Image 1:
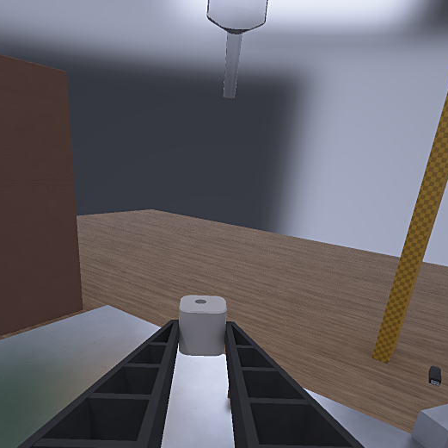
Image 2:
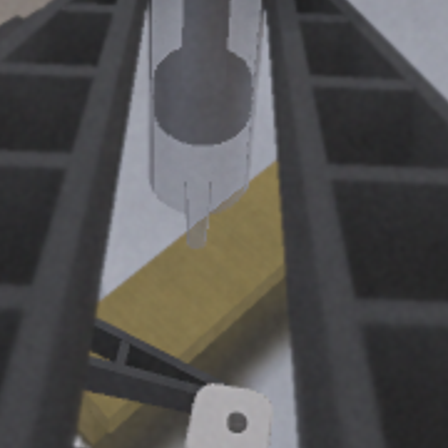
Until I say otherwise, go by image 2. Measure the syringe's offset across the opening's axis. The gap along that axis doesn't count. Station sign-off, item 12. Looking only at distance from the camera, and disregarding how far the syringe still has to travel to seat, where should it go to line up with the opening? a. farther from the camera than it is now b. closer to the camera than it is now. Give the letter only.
a
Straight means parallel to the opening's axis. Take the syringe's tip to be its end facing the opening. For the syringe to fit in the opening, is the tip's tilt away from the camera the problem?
Yes
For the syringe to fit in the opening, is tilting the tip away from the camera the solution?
No
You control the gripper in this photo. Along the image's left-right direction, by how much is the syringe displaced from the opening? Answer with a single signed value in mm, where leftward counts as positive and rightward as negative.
+10.0 mm
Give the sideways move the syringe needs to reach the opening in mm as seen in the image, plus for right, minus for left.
+10.0 mm
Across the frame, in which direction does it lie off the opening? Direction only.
left
